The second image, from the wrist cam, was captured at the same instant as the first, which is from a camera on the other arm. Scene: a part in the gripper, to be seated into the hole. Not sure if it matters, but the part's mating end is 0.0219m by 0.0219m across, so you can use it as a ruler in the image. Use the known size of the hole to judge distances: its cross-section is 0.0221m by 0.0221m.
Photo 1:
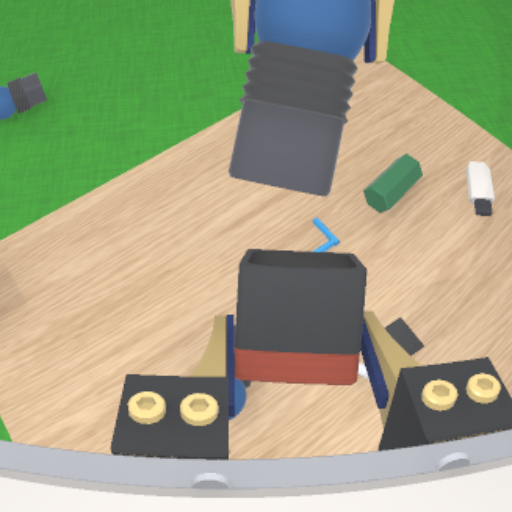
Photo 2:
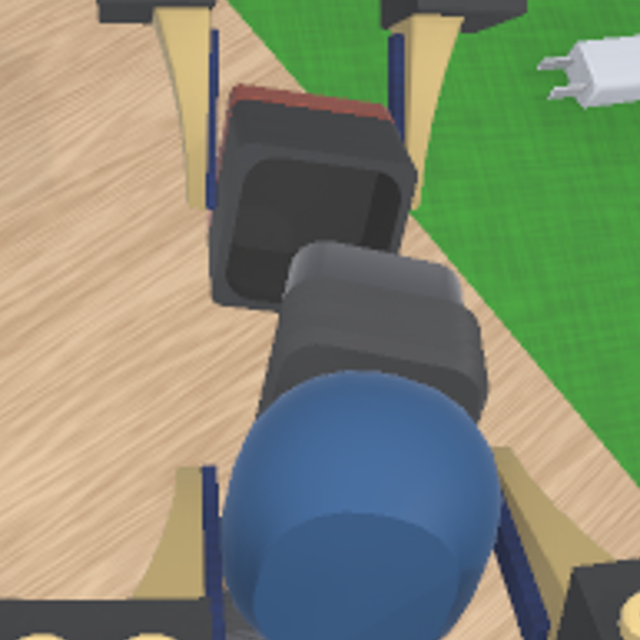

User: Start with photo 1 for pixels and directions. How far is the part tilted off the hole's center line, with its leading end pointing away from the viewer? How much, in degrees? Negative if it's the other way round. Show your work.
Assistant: If it were straight, the part would be seen about 89° from end-on
It's seen about 89° from end-on
Its tail end leans 89 - 89 = 0°
=> 0
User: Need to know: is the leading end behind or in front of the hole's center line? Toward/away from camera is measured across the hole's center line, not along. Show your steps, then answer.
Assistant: Photo 1: leading end at (278, 186), hole at (301, 259)
Photo 2: leading end at (364, 323), hole at (313, 237)
Let g be the gap along the axis, d the offset away from photo 1's camera, and s the offset to the right in photo 1
s ≈ -5.8 mm
In photo 1 it looks 15.8 mm out along the axis: 0.99 g + 0.15 d = 15.8
In photo 2 it looks 12.3 mm out along the axis: 0.47 g + 0.81 d - 0.36 s = 12.3
Solving: g = 15.4 mm, d = 3.7 mm
=> behind
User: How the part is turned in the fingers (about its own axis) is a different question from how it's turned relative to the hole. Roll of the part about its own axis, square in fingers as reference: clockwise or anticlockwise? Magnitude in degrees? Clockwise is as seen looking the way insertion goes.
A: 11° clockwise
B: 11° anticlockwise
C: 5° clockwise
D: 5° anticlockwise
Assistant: A
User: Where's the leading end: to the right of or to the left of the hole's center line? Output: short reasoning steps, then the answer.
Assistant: Leading end at (278, 186), hole at (301, 259)
Gap along the axis ≈ 15.4 mm
Pushed straight in, it lands at (275, 255)
Its miss has a component of 26.8 px to the left
Scale that way ≈ 4.58 px/mm
Offset = 26.8 / 4.58 = 5.9 mm
=> left
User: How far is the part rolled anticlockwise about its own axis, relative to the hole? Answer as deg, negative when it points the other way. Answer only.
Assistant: 0
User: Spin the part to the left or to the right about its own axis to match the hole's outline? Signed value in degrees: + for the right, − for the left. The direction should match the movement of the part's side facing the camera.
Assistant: 0
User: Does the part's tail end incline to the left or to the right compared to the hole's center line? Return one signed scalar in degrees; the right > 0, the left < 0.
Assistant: 9
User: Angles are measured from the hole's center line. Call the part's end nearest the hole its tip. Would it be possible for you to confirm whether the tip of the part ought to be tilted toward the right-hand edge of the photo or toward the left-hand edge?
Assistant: It ought to be tilted toward the right-hand edge.
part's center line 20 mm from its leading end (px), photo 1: (297, 98)
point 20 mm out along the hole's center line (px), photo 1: (306, 166)
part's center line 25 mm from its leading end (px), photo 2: (361, 436)
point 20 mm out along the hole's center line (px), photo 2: (330, 311)
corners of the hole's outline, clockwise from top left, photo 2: (248, 153), (407, 174), (372, 314), (221, 296)
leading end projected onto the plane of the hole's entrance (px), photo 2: (348, 265)
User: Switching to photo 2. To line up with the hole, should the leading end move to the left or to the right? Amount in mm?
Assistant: 3.7 mm left
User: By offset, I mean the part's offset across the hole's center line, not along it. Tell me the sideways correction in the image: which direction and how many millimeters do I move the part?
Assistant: Left, 3.7 mm
